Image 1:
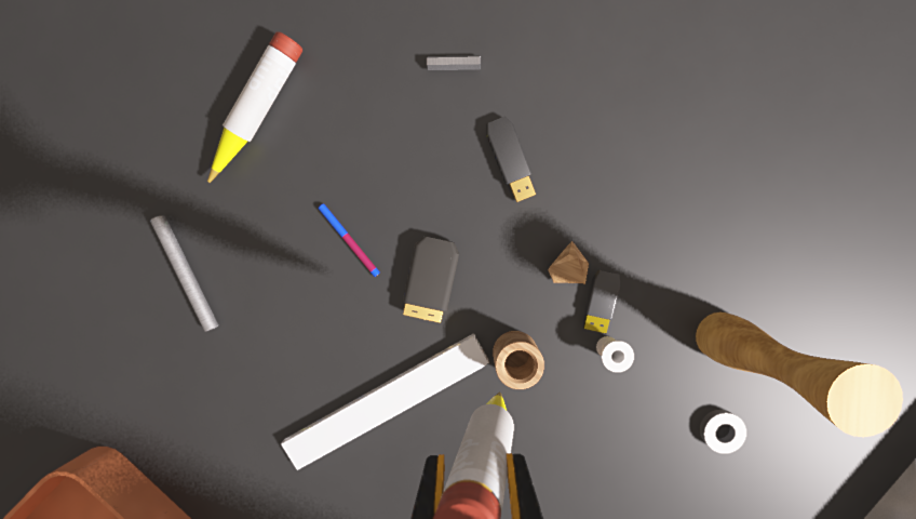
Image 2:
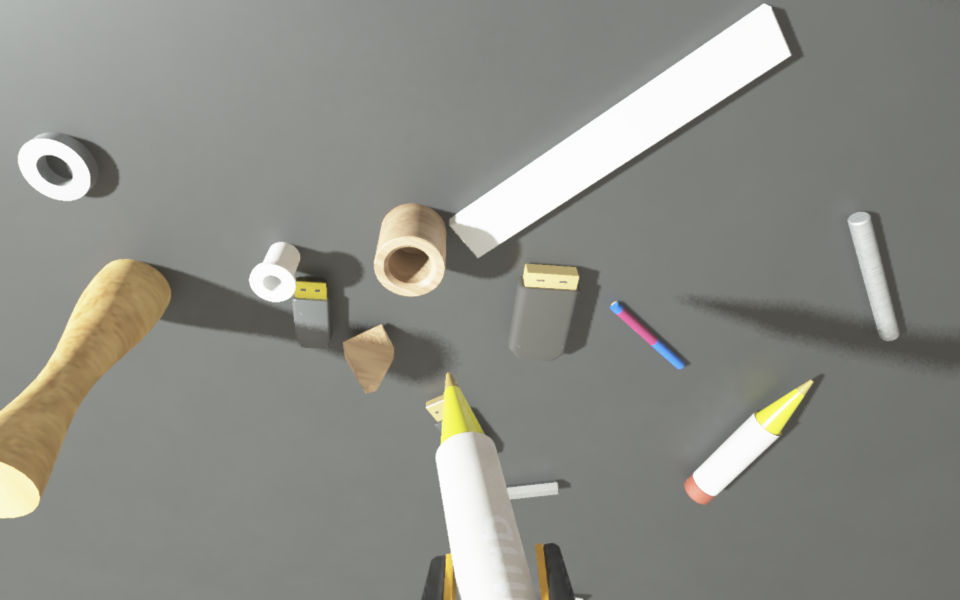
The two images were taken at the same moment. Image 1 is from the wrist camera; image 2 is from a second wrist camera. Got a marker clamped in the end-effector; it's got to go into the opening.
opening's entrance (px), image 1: [519, 365]
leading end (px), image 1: [499, 393]
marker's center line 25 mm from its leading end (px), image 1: [493, 416]
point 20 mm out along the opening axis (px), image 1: [523, 377]
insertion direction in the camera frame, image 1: [0.01, -0.08, 1.00]
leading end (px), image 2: [448, 374]
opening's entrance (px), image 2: [409, 267]
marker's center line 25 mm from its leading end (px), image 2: [461, 431]
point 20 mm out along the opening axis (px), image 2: [406, 297]
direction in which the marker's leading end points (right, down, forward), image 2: [-0.18, -0.55, 0.81]
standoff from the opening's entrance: 58.6 mm
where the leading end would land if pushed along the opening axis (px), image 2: [450, 274]
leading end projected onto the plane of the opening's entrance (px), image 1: [493, 356]
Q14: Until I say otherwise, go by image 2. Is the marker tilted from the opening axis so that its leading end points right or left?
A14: left
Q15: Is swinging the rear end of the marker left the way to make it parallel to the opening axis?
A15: yes
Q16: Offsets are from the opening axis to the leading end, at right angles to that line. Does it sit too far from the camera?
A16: Yes.
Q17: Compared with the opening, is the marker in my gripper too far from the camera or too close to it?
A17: It's too far from the camera.
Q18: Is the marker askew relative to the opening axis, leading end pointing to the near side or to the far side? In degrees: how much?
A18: 2 degrees to the far side
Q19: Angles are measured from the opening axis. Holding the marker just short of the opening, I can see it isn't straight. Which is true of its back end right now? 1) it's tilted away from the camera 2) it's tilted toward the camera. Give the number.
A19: 2
